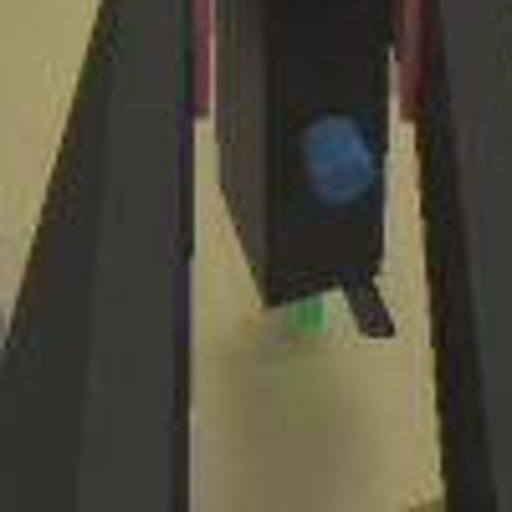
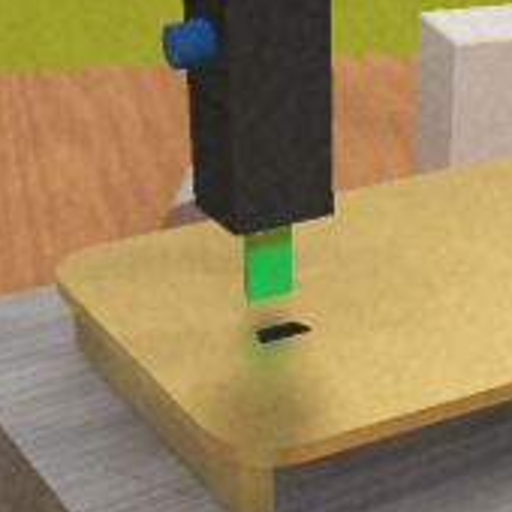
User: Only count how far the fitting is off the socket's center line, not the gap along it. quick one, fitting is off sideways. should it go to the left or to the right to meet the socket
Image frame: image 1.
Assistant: to the right
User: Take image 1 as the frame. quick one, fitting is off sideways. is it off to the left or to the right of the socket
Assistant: to the left
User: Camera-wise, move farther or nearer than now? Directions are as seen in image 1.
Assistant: Farther
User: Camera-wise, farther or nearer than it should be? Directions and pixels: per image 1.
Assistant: Nearer
